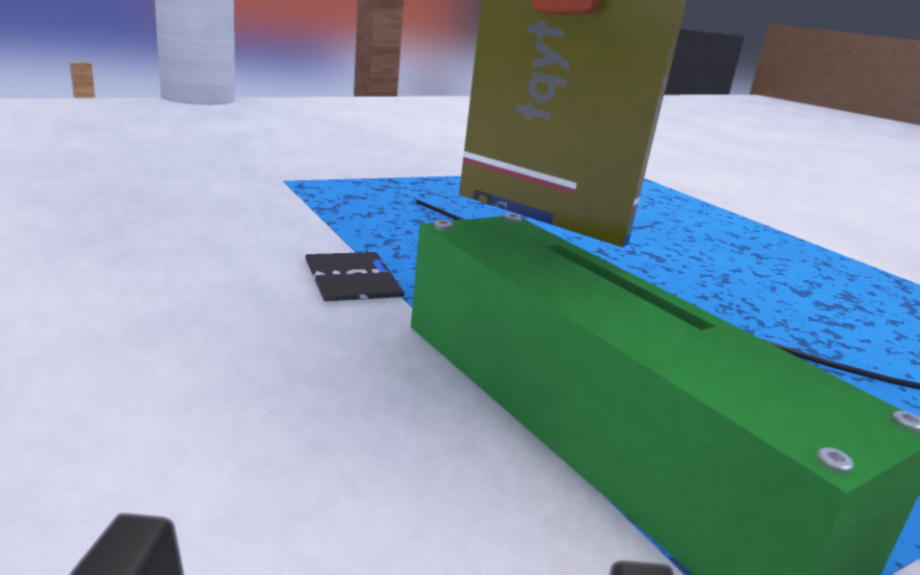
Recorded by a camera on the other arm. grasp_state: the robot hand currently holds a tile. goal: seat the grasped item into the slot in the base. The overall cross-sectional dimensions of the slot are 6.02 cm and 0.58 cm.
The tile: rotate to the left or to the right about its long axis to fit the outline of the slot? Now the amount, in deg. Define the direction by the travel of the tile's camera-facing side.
Left, 22.7°

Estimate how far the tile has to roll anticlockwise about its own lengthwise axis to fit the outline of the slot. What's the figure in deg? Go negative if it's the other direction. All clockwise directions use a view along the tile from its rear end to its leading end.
-22.7

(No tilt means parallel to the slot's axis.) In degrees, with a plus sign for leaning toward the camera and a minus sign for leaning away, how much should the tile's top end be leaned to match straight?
-2.1°

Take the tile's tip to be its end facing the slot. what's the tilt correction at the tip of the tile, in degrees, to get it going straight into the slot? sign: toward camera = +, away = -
+2.1°

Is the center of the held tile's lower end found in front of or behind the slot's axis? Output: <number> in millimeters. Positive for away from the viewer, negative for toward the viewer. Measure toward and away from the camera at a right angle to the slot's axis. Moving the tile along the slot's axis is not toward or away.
23

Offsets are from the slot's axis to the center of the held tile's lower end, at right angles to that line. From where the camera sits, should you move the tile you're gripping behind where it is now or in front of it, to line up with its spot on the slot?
In front

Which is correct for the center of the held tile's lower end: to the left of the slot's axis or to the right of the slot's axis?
Left

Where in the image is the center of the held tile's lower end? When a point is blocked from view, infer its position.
[538, 218]

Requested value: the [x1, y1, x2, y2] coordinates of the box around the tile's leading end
[458, 192, 628, 248]

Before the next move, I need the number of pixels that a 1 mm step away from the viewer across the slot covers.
1.3

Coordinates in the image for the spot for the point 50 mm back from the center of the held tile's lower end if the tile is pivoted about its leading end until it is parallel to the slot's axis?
[565, 50]

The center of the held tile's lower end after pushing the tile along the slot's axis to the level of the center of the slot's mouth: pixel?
[535, 240]

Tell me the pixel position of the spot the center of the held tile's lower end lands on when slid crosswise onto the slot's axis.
[626, 257]
